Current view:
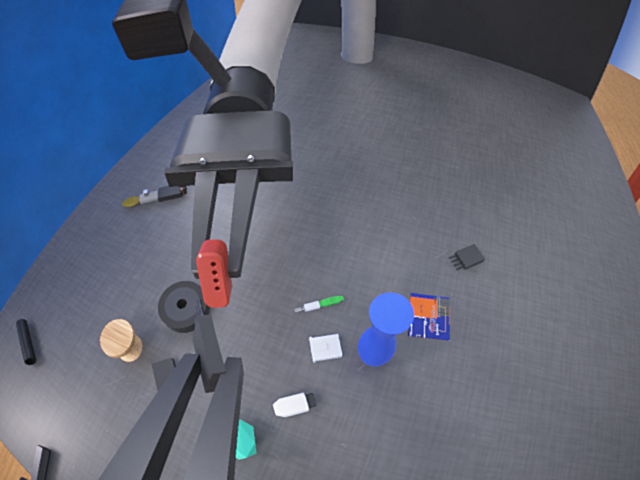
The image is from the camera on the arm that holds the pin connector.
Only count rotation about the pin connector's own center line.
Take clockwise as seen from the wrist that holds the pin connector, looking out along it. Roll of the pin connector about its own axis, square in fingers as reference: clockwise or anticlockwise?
clockwise
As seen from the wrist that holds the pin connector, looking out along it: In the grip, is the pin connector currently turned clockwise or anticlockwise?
clockwise
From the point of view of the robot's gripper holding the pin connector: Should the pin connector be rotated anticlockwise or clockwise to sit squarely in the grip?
anticlockwise
